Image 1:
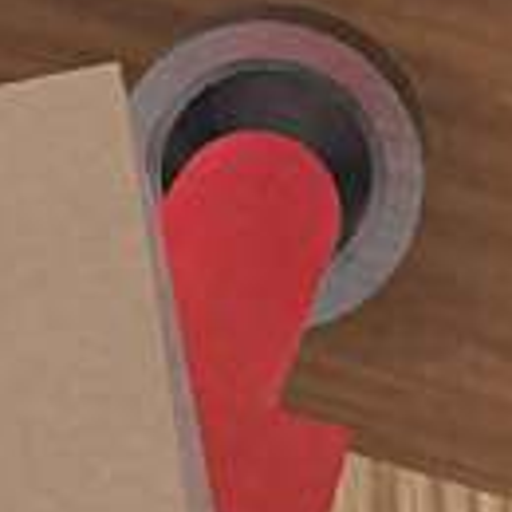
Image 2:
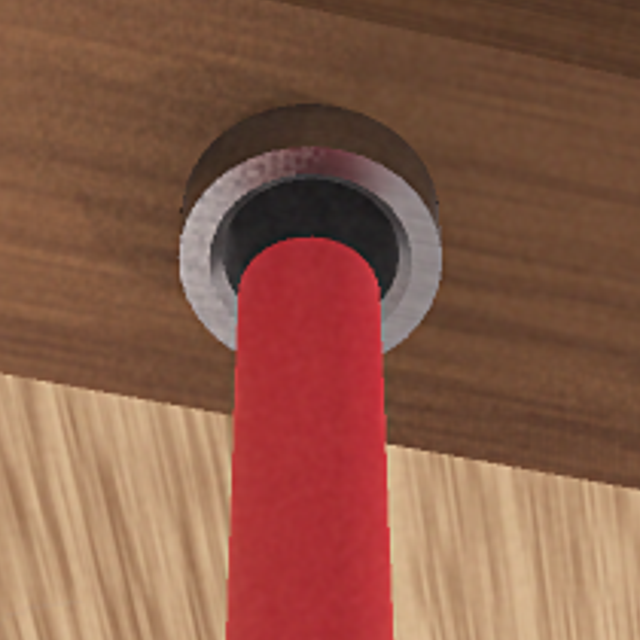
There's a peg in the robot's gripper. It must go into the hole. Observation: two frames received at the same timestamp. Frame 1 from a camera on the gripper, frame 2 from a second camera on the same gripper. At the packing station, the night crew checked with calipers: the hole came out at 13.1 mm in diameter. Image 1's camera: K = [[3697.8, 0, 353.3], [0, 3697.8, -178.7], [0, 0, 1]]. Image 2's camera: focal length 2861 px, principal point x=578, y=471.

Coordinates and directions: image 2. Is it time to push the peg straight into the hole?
Yes. It's lined up and straight, so push it straight in.
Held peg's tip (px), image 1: x=255, y=215
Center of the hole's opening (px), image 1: x=265, y=177
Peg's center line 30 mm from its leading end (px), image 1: x=194, y=339
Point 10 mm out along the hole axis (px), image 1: x=247, y=212
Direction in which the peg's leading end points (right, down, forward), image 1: [0.08, -0.11, 0.99]
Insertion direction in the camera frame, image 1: [0.08, -0.11, 0.99]
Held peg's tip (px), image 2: x=309, y=298
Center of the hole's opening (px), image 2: x=311, y=262
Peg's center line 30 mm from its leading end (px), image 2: x=309, y=545
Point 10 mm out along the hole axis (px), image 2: x=311, y=334
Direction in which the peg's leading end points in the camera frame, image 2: [-0.08, -0.57, 0.81]
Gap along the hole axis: 6.5 mm
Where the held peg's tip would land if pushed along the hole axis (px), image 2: x=309, y=252
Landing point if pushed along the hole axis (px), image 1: x=266, y=192
